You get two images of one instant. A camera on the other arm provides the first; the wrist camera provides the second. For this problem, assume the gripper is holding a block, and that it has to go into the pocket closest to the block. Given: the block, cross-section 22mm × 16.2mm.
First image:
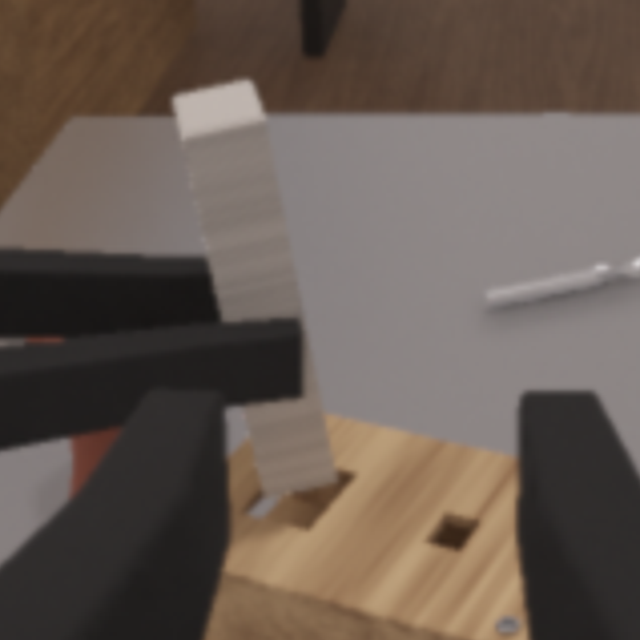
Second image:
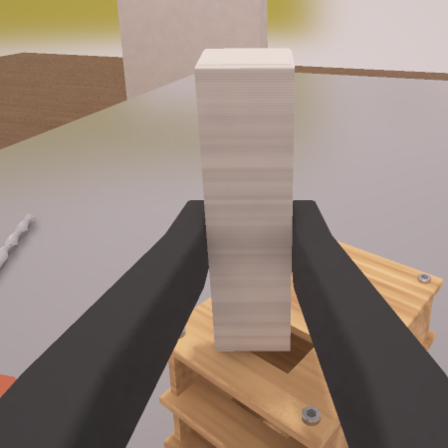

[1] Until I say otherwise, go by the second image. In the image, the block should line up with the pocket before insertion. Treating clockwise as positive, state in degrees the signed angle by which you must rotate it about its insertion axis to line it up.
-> +38°
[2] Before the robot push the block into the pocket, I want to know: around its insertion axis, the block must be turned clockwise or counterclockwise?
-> Clockwise
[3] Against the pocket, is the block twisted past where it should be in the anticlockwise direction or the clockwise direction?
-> anticlockwise
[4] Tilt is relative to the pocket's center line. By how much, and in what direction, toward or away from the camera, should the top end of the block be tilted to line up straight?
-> 6° away from the camera
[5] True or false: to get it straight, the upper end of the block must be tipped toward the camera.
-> False
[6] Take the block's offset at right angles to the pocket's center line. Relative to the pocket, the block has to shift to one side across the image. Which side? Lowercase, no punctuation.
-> right
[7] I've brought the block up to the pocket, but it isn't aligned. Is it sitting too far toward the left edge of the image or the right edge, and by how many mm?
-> The left edge, 6.4 mm
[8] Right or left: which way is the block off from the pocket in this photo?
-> It's off to the left.
